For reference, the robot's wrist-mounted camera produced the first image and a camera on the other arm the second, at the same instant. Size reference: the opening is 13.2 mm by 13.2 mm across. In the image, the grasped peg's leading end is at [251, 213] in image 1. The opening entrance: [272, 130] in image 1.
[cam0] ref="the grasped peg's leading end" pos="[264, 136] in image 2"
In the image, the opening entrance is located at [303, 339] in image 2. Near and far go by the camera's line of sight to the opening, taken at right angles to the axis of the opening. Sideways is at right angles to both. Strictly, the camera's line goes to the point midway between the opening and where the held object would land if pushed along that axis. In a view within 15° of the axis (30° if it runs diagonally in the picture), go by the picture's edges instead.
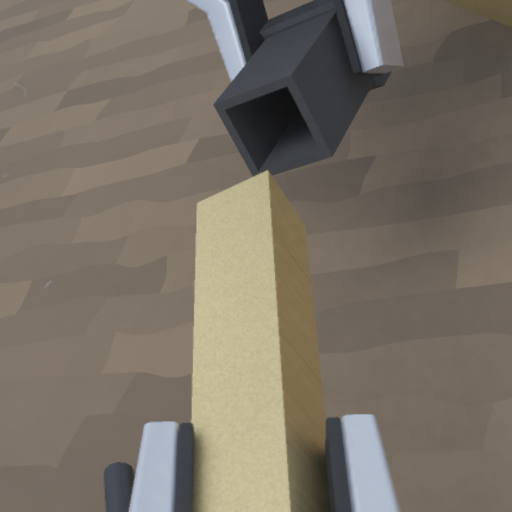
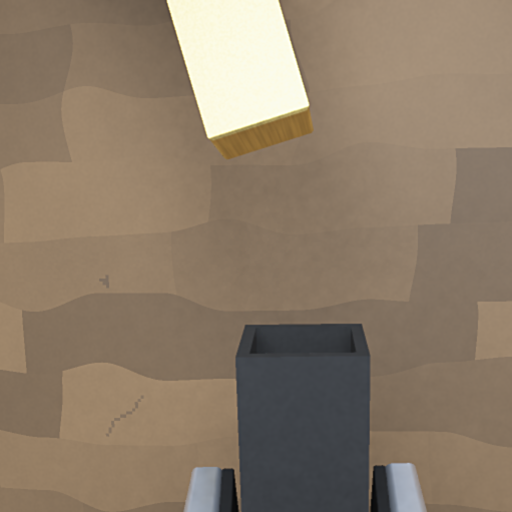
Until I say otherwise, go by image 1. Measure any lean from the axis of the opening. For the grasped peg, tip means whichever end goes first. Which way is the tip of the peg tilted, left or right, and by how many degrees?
Left, 21 degrees

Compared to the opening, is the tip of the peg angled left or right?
Left.

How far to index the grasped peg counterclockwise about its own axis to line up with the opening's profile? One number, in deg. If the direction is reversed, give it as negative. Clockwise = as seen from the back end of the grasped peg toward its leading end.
1

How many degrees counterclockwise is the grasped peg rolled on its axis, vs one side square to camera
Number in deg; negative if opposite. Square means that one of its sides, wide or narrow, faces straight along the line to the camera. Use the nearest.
27

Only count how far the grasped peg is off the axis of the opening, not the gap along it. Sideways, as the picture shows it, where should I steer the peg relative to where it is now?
Further left

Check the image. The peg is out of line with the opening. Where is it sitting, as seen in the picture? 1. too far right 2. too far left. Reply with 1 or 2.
1

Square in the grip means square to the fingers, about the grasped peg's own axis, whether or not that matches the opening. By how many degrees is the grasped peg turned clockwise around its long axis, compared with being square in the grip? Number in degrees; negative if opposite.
-27

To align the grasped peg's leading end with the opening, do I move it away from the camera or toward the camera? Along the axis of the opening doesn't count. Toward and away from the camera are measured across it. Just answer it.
Away

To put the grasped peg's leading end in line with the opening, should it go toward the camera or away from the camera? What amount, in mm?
2 mm away
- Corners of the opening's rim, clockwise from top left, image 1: [224, 109], [287, 86], [320, 151], [258, 171]
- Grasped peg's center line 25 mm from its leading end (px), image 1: [256, 326]
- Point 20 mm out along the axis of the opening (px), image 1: [233, 188]
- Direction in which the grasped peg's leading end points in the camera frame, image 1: [-0.01, -0.68, 0.73]
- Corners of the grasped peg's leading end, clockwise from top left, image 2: [209, 140], [309, 108], [314, 132], [225, 161]
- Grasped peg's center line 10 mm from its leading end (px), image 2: [241, 59]
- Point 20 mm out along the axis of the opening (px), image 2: [301, 184]
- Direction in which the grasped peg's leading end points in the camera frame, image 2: [0.29, 0.96, 0.03]
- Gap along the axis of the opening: 26 mm
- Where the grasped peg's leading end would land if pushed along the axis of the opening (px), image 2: [269, 334]
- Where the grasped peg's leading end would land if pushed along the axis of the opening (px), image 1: [300, 135]

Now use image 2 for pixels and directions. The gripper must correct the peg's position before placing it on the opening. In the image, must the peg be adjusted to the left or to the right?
To the right

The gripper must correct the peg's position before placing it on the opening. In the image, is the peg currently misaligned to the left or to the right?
To the left
